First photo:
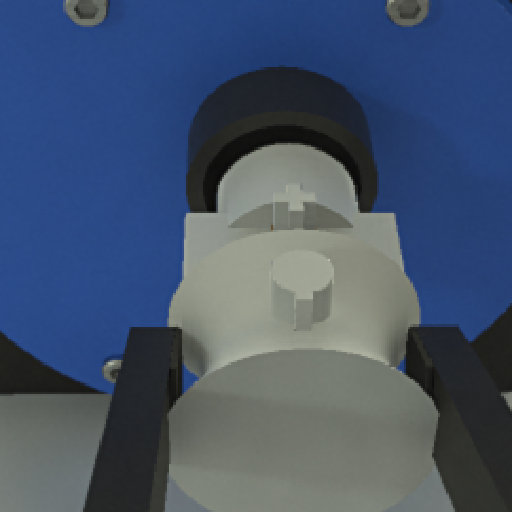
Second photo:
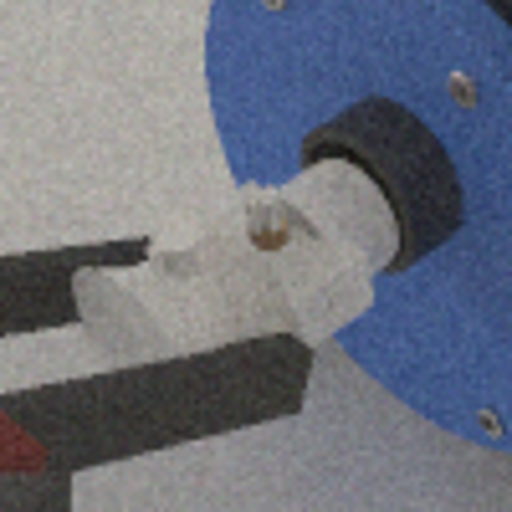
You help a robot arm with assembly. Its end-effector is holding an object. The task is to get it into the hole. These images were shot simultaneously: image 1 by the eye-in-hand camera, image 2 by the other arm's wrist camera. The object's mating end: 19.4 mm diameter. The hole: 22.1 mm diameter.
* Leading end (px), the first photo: [285, 196]
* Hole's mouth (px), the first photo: [282, 189]
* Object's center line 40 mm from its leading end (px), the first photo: [300, 420]
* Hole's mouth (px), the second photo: [356, 202]
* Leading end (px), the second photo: [358, 210]
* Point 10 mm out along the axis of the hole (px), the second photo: [309, 234]
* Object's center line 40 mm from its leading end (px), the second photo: [157, 345]
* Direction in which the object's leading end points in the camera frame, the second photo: [0.70, -0.51, 0.51]
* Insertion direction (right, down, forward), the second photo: [0.69, -0.51, 0.51]
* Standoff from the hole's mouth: 0.2 mm
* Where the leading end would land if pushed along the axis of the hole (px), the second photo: [359, 209]
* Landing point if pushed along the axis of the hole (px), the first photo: [285, 195]
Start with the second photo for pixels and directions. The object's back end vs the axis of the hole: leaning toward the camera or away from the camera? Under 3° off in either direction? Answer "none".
none
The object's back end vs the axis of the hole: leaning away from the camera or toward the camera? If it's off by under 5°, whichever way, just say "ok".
ok
